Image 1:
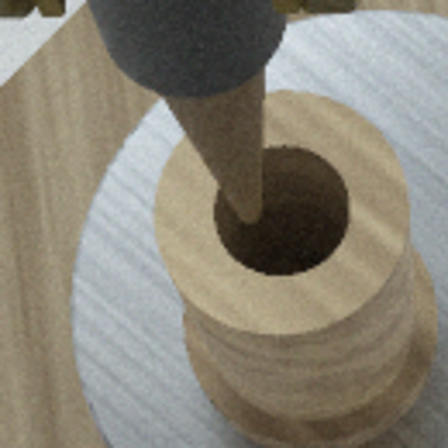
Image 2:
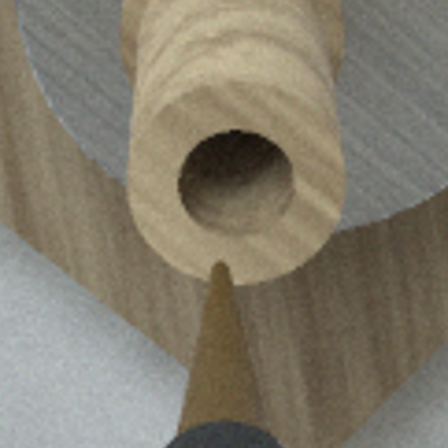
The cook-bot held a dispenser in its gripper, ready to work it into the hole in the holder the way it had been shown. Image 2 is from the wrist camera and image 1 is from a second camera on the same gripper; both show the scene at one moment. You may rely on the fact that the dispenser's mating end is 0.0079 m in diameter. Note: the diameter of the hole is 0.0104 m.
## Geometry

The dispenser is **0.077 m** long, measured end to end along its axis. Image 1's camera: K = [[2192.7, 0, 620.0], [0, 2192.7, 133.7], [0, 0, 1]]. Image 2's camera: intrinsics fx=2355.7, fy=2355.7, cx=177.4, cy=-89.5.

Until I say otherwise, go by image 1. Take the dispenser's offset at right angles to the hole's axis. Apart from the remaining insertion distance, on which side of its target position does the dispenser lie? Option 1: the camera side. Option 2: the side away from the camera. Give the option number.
1

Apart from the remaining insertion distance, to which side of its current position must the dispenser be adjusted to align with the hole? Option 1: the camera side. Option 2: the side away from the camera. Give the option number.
2

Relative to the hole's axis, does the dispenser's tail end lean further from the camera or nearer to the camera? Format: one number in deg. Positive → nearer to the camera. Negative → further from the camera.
-2

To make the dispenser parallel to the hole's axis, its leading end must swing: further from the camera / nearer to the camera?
further

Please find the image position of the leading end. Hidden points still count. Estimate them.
[249, 212]

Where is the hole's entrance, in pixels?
[282, 210]

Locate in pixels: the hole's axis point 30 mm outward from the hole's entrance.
[248, 85]

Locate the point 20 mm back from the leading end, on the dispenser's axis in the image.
[223, 118]

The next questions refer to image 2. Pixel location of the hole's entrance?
[236, 184]

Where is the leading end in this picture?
[220, 270]

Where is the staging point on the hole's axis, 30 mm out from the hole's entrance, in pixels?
[241, 340]

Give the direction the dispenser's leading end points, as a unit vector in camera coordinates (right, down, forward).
[0.01, -0.25, 0.97]

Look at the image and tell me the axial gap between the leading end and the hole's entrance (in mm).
10.9

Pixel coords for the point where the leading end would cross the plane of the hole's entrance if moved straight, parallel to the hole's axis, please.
[219, 217]

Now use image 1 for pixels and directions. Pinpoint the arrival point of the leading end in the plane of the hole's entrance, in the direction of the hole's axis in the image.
[261, 250]

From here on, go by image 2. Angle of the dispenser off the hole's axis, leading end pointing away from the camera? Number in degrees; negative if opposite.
2
